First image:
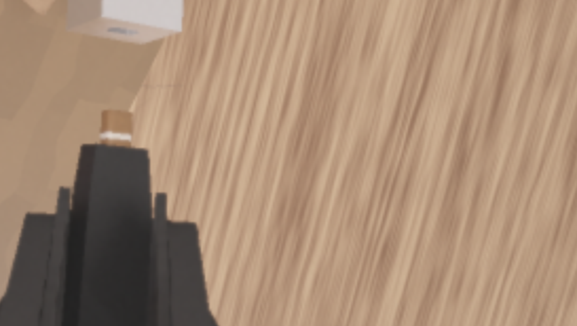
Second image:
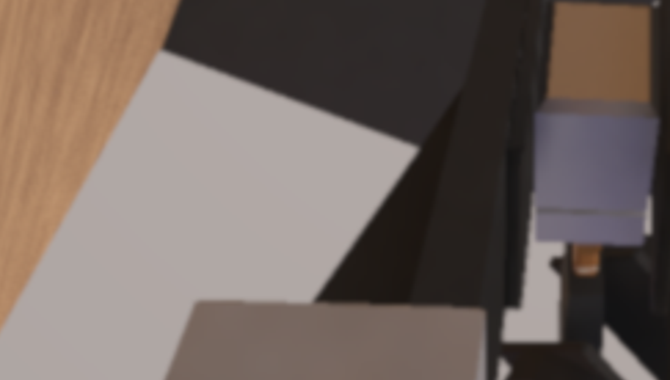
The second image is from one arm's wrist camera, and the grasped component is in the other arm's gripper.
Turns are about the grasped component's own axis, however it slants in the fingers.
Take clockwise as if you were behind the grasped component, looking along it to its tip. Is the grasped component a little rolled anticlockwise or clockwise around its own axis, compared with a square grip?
Clockwise
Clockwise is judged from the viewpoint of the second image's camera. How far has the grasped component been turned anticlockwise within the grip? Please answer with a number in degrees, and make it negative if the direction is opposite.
32
